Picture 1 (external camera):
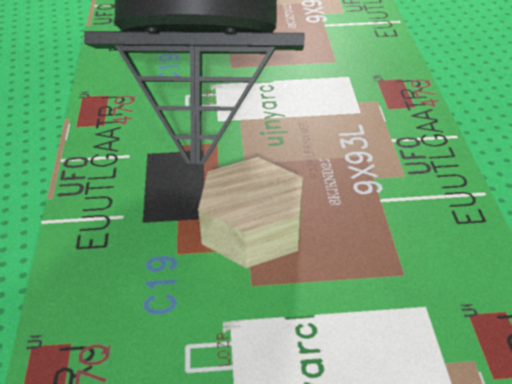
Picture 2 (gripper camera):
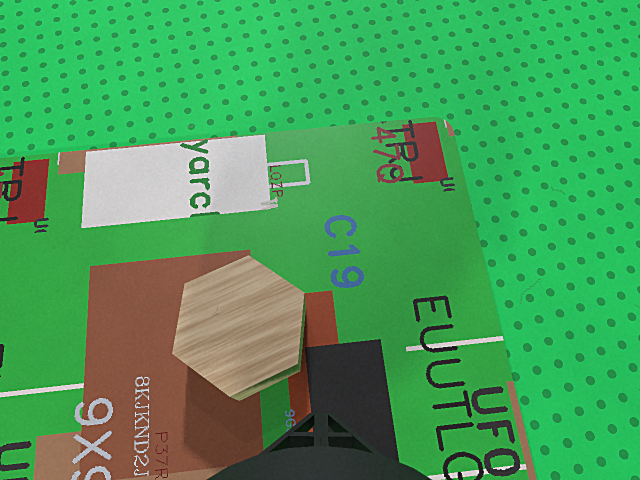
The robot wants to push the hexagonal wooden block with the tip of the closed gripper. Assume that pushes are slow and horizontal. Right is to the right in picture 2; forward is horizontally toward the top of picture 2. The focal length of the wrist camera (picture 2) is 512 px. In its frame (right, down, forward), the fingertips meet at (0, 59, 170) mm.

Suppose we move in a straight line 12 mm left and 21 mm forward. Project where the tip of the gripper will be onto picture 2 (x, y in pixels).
(287, 352)

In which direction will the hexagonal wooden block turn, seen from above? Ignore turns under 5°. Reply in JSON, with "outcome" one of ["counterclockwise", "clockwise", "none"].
{"outcome": "counterclockwise"}
